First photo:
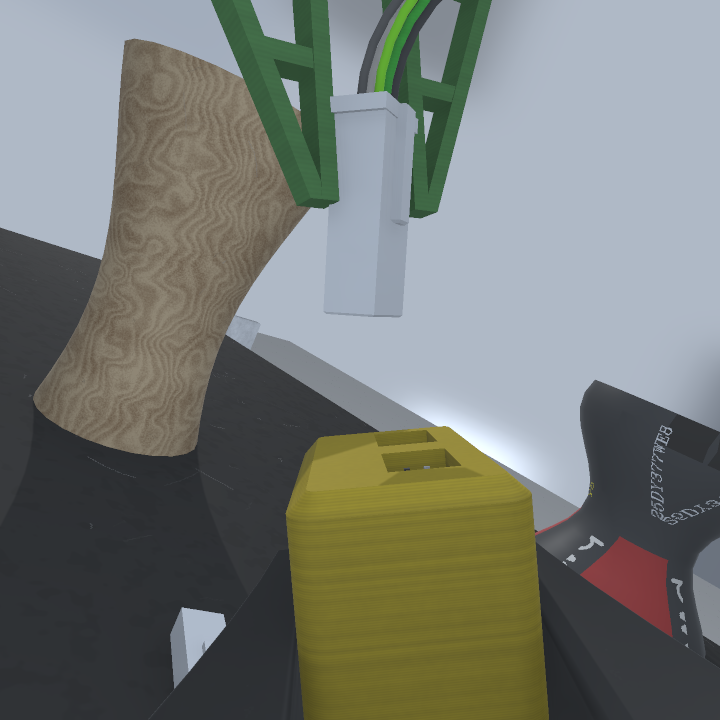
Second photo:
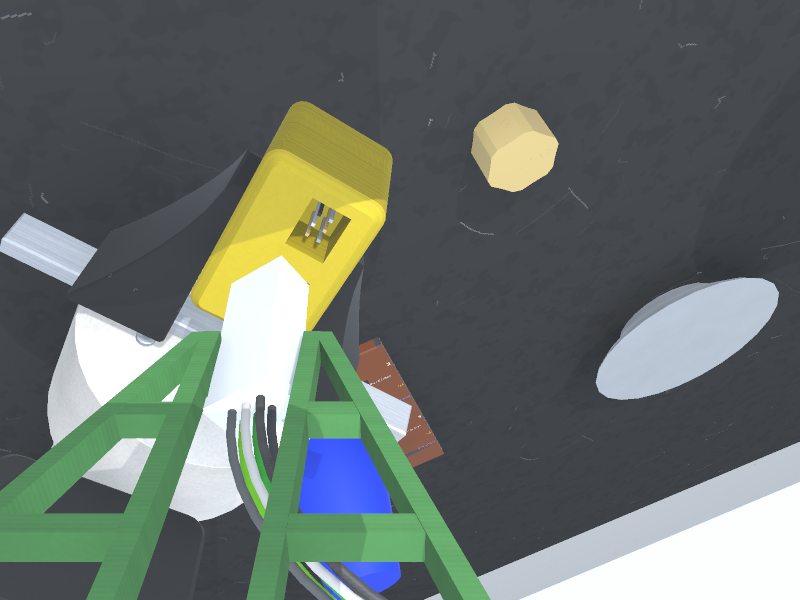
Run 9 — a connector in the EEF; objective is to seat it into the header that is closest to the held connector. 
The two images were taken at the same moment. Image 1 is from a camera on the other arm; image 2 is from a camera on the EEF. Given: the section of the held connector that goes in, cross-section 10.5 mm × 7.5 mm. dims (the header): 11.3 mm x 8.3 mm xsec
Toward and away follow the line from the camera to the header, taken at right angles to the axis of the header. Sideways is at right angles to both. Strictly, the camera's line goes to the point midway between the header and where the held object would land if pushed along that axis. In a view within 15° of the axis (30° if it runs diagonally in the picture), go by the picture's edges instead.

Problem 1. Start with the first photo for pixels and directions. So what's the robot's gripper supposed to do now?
Tilt the connector's tail end 8° left and 3° farther from the camera, pivoting on its leading end. Twist it 26° counterclockwise, as seen from its tail end. Shift the connector 4.2 mm right and 3.7 mm farther from the camera. Then slide it straight in.
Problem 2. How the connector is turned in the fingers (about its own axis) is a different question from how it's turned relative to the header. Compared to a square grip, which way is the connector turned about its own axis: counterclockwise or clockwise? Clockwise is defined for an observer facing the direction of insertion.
counterclockwise
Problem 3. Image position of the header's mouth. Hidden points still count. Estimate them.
(403, 437)
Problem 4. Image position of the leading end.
(364, 315)
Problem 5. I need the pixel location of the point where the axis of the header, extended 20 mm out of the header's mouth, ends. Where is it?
(392, 302)
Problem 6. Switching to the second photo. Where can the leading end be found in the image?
(270, 283)
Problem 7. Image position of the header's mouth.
(317, 231)
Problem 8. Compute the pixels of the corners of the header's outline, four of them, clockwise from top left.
(312, 197), (351, 219), (322, 263), (285, 243)
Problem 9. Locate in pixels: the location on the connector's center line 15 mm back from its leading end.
(261, 344)
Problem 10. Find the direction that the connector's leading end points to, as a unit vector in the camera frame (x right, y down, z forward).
[-0.05, -0.64, 0.77]
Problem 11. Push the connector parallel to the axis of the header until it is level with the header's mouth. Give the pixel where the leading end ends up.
(288, 233)
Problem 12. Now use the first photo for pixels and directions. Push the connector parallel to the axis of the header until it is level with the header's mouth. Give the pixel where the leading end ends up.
(375, 444)
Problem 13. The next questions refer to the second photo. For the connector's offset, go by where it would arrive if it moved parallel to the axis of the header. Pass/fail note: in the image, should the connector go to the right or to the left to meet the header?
To the right
